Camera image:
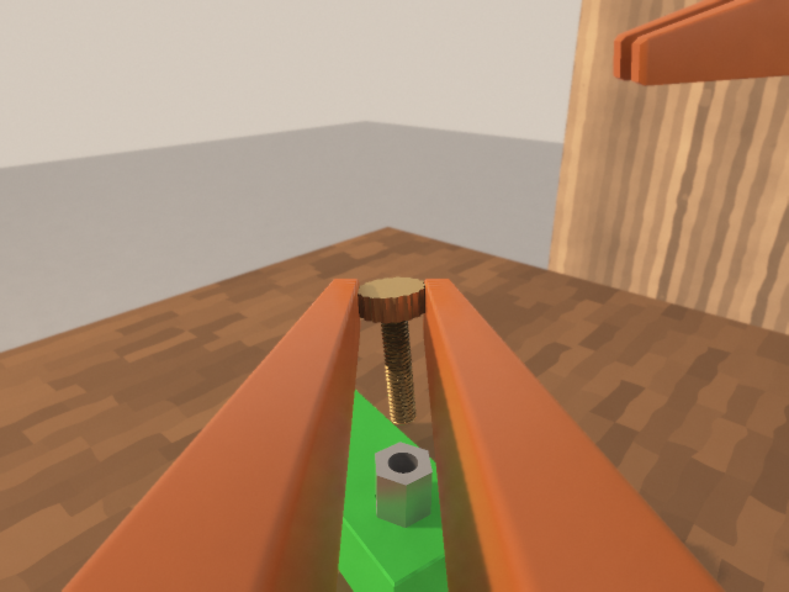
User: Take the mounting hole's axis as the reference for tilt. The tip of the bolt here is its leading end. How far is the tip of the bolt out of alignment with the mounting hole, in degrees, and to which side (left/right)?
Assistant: 5 degrees, right
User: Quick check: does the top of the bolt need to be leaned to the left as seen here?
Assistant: No.
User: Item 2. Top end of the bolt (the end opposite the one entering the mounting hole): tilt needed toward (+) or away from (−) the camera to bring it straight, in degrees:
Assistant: 6°
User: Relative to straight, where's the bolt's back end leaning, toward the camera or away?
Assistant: It's leaning away from the camera.
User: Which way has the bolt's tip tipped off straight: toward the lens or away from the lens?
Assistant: Toward the lens, by 6°.
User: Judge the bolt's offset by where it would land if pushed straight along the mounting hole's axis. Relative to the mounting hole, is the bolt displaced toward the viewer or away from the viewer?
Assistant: Away from the viewer
